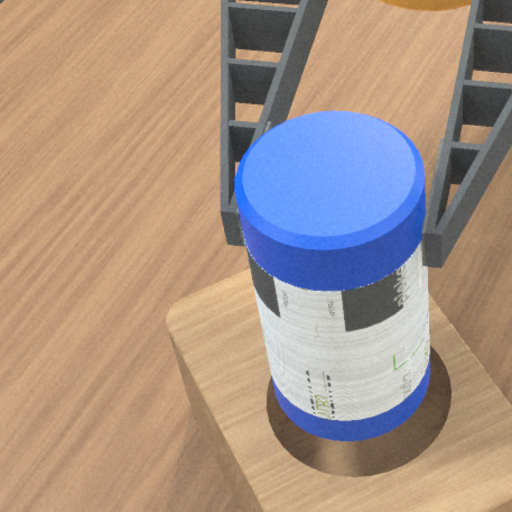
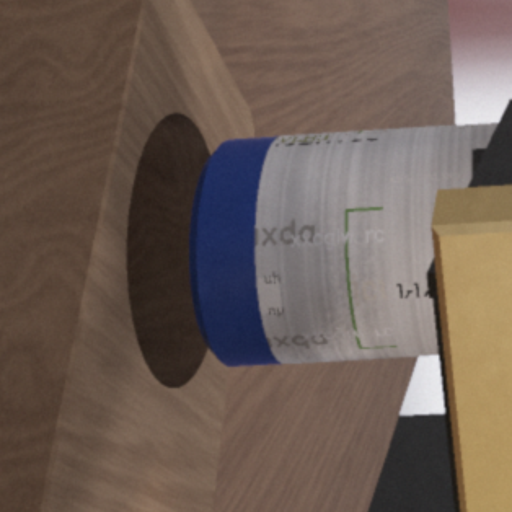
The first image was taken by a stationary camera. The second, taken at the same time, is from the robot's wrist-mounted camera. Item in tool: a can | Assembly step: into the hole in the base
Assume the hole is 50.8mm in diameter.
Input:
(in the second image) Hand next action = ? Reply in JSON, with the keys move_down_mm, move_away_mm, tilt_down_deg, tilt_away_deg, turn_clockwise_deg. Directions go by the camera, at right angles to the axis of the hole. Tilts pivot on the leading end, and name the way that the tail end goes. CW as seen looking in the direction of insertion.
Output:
{"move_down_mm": -1.2, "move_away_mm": -0.6, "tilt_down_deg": 0, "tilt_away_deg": 0, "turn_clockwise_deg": 0}
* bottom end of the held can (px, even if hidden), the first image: (352, 376)
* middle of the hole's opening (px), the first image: (358, 393)
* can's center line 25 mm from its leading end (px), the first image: (346, 321)
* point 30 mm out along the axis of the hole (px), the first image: (352, 328)
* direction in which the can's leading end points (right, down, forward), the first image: [0.02, 0.68, 0.73]
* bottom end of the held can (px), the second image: (223, 251)
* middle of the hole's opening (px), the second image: (181, 247)
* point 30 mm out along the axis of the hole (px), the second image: (338, 237)
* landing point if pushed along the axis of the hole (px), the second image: (182, 253)
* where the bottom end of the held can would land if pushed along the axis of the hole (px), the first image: (354, 393)
